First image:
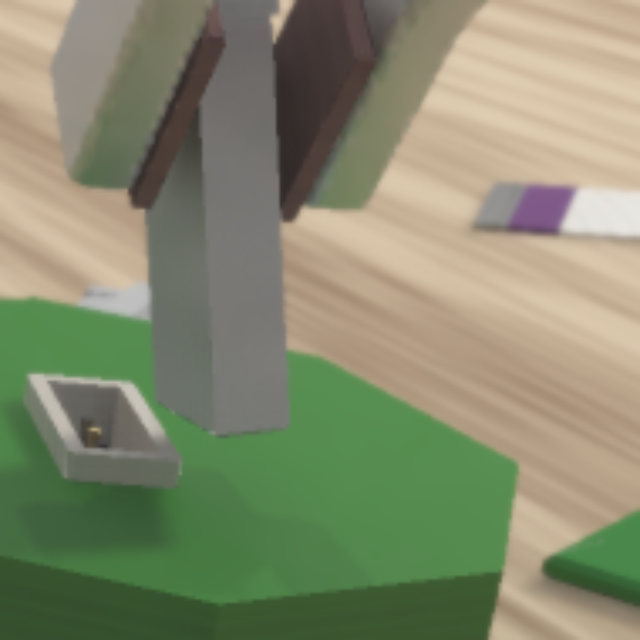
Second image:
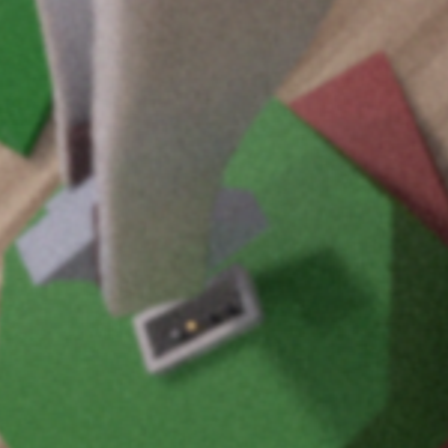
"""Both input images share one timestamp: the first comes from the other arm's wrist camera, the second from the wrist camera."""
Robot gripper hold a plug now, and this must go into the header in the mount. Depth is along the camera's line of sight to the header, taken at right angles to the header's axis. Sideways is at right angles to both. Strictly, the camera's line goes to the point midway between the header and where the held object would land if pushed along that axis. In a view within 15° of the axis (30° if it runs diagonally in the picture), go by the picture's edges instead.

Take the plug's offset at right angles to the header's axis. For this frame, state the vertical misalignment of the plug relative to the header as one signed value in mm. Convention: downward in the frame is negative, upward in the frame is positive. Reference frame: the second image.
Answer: +10 mm
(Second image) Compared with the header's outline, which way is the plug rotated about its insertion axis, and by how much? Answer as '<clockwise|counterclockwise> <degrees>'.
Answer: counterclockwise 4
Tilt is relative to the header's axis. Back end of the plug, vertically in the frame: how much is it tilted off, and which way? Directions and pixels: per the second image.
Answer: 14°, down
